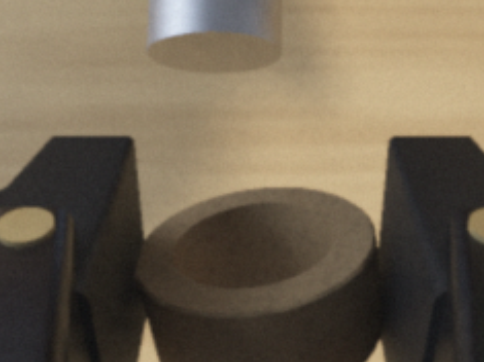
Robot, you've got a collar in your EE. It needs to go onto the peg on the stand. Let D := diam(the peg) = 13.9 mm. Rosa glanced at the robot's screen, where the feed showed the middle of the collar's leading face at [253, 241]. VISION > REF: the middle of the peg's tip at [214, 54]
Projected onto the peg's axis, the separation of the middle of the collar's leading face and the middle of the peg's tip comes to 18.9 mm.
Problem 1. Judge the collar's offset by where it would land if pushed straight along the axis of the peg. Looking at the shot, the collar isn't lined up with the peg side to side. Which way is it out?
Right

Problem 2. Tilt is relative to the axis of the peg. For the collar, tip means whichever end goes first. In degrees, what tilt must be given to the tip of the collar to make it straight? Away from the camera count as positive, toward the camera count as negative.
+34°

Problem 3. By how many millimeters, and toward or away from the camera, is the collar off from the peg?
3 mm away from the camera.

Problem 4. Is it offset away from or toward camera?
Away

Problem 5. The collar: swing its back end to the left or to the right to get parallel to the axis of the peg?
left

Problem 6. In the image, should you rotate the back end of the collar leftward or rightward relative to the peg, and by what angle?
Leftward, 9°

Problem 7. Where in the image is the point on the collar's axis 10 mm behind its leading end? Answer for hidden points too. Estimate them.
[266, 319]

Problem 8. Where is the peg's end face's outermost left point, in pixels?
[147, 53]

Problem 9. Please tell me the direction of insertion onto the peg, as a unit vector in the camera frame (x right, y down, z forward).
[0.00, -0.98, 0.21]

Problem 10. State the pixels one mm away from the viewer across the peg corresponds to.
3.0

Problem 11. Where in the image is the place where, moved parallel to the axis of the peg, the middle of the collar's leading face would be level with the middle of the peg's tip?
[253, 63]

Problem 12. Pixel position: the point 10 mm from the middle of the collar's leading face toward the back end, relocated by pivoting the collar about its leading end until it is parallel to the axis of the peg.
[253, 339]
